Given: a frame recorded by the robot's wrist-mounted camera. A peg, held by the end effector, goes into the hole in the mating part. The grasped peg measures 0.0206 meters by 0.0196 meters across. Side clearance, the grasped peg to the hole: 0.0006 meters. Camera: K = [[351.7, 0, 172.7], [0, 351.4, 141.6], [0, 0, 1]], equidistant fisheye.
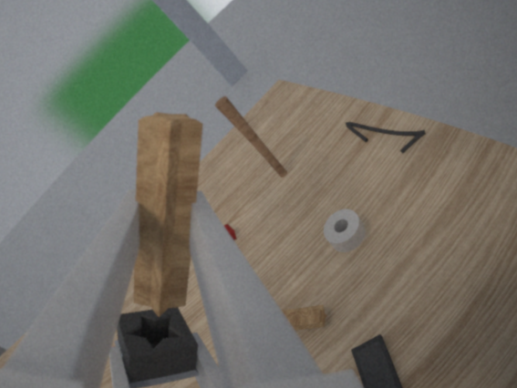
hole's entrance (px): (155, 329)
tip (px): (159, 301)
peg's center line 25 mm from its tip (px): (162, 251)
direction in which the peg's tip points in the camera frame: [-0.06, 0.97, 0.24]

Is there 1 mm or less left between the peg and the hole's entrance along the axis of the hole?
no
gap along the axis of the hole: 23.7 mm
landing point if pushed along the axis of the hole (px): (158, 340)
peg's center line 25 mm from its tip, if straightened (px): (161, 250)

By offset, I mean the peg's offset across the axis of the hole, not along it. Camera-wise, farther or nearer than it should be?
Nearer

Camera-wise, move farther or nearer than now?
Farther

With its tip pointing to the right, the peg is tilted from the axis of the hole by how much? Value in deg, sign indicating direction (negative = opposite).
-1

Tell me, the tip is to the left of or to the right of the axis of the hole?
right

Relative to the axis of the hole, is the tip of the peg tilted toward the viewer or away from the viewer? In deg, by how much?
0°
